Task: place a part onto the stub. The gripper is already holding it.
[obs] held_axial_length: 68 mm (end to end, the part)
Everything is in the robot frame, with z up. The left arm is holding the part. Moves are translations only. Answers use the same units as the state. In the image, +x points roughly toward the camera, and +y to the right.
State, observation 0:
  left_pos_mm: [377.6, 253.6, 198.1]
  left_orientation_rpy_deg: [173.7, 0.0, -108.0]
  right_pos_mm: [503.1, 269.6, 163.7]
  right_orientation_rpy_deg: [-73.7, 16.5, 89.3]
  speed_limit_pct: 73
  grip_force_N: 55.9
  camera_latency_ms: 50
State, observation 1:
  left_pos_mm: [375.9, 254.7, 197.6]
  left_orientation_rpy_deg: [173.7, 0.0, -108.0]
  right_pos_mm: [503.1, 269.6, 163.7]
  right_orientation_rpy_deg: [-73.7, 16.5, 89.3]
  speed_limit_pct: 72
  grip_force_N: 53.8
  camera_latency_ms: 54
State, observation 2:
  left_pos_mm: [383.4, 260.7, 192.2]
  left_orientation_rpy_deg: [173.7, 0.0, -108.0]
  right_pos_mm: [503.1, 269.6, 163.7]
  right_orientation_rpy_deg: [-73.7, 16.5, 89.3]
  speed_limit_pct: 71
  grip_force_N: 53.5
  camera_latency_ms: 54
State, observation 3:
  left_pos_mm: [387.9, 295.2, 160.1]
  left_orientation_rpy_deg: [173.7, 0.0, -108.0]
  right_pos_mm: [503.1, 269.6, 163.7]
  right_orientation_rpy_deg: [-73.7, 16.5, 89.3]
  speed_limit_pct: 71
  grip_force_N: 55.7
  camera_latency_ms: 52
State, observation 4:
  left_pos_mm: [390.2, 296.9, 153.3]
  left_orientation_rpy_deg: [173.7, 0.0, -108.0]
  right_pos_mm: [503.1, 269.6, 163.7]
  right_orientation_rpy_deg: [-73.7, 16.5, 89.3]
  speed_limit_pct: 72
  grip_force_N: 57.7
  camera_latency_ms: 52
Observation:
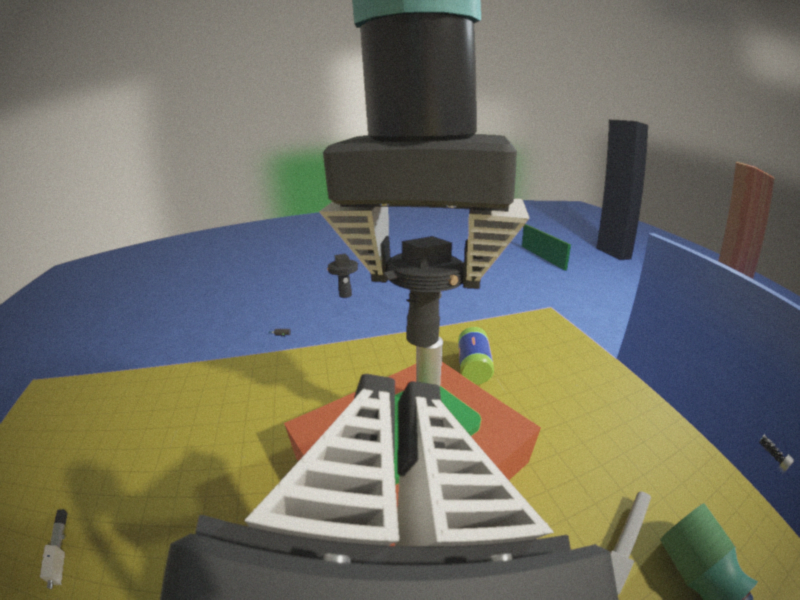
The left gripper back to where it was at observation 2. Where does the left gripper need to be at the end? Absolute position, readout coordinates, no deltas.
[383.4, 260.7, 192.2]
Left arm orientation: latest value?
[173.7, 0.0, -108.0]
